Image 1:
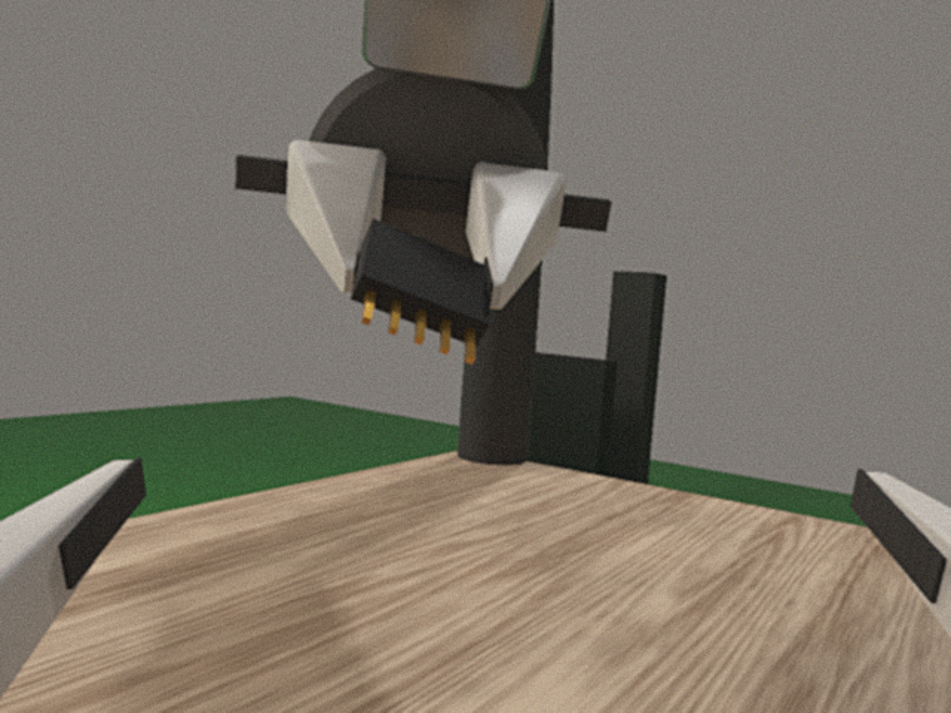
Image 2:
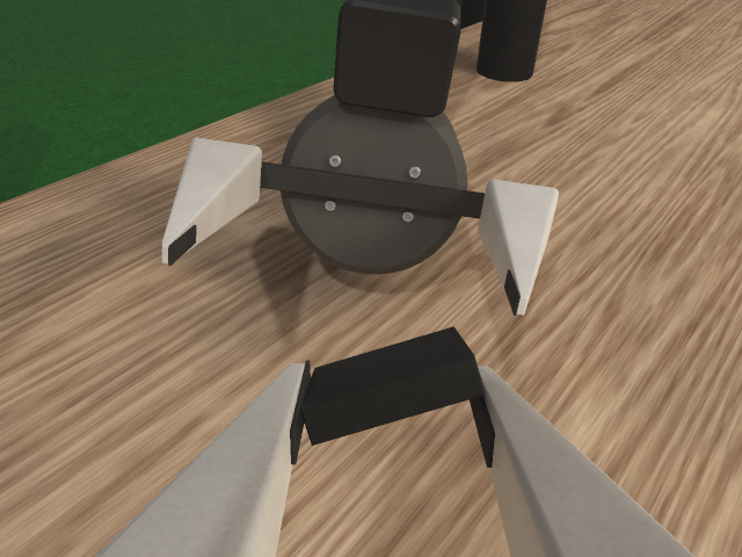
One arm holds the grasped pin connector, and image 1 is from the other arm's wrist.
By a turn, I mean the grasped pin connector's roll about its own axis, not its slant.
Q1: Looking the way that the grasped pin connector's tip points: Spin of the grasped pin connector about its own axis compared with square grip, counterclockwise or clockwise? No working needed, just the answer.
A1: Counterclockwise
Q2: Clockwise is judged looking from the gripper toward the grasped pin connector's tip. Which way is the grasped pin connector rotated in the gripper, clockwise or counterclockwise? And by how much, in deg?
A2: Counterclockwise, 18 degrees
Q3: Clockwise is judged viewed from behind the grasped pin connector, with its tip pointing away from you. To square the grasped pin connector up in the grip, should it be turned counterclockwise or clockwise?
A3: Clockwise
